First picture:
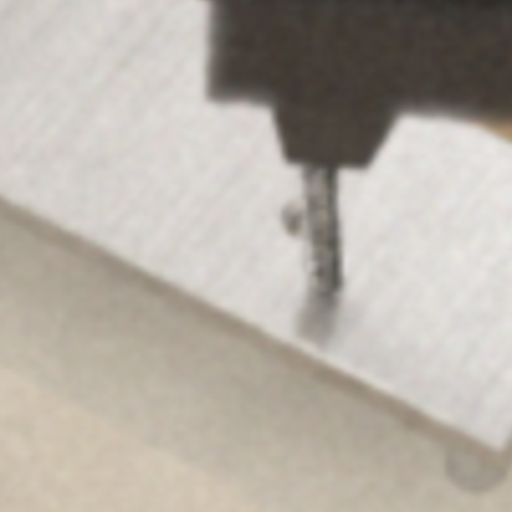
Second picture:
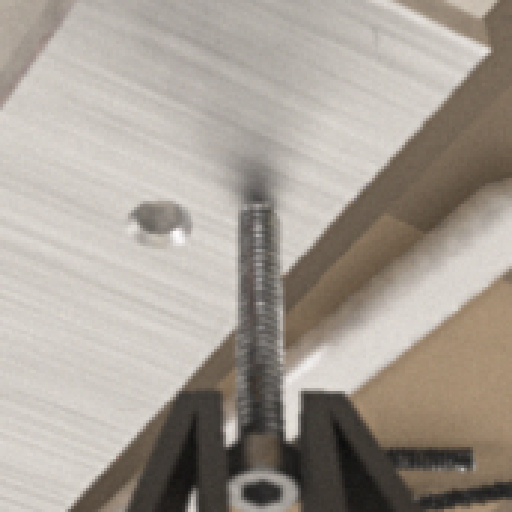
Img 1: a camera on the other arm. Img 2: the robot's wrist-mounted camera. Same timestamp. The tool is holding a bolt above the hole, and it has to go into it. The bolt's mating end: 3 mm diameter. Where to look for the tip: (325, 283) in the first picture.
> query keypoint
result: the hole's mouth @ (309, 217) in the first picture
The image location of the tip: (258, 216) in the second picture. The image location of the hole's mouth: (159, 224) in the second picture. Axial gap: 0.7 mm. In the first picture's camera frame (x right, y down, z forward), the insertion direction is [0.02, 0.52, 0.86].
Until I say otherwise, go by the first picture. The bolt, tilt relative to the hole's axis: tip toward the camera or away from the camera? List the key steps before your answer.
If it were straight, the bolt would be seen about 36° from end-on
It's seen about 39° from end-on
Its tail end leans 39 - 36 = 3° away from the camera, so its tip points toward the camera
Answer: toward
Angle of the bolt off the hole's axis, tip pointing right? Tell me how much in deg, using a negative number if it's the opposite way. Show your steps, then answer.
Tip at (325, 283)
10 mm back along its center line: (321, 196)
If it were straight, that would be at (321, 201)
The difference has a component of 0.8 px right
At about 13.81 px/mm, that's 0.8 / 13.81 = 0.1 mm
Its tail end leans asin(0.1 / 10) = 1° that way, so its tip points left
Answer: -1
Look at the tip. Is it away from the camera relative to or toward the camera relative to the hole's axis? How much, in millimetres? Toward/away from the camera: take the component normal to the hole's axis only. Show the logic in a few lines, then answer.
The first picture: tip at (325, 283), hole at (309, 217)
The second picture: tip at (258, 216), hole at (159, 224)
Let g be the gap along the axis, d the offset away from the first picture's camera, and s the offset to the right in the first picture
s ≈ 0.9 mm
In the first picture it looks -5.0 mm out along the axis: 0.61 g + 0.79 d = -5.0
In the second picture it looks 6.8 mm across the axis (right is positive): -1.0 d - 0.07 s = 6.8
Solving: g = 0.7 mm, d = -6.9 mm
Answer: 6.9 mm toward
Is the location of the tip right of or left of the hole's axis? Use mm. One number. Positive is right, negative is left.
0.9
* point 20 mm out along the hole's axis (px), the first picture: (298, 44)
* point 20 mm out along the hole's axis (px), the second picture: (161, 460)
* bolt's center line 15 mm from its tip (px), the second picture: (260, 387)
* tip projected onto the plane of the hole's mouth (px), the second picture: (258, 209)
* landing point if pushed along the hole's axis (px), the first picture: (326, 288)
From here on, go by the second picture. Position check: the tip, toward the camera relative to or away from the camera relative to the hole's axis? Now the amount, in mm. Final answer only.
1.1 mm toward
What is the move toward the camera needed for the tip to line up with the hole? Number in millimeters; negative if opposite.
-1.1
